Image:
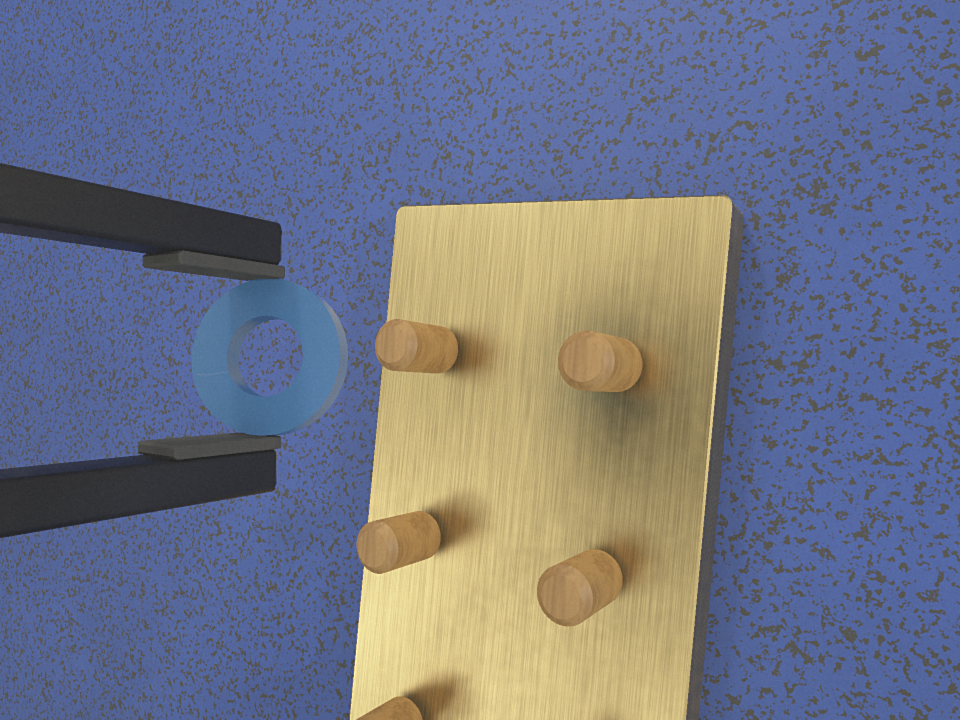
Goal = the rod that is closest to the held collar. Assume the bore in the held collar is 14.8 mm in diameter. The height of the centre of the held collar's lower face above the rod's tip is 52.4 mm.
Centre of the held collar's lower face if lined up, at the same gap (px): (231, 326)
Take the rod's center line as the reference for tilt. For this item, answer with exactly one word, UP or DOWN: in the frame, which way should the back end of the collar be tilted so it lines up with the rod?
DOWN
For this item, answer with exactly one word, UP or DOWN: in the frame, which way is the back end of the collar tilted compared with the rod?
UP
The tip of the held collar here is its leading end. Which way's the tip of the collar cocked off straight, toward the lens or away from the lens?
Away
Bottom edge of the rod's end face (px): (389, 362)
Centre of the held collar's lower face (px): (275, 358)
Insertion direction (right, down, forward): [0.50, 0.05, 0.86]
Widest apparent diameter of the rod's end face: 37 px
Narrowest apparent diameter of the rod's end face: 30 px
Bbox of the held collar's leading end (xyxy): [204, 283, 348, 435]
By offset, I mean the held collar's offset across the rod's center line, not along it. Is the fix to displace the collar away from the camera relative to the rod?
Yes
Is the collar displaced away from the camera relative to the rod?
No
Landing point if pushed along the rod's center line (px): (430, 369)
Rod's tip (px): (391, 344)
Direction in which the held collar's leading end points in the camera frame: [0.17, 0.10, 0.98]
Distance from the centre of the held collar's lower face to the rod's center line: 14 mm
